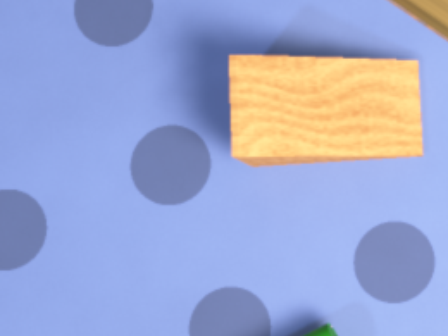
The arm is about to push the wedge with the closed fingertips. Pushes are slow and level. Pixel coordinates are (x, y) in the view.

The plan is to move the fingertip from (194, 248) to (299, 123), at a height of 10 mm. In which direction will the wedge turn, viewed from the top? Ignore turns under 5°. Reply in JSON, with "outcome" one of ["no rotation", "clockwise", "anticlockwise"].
{"outcome": "clockwise"}
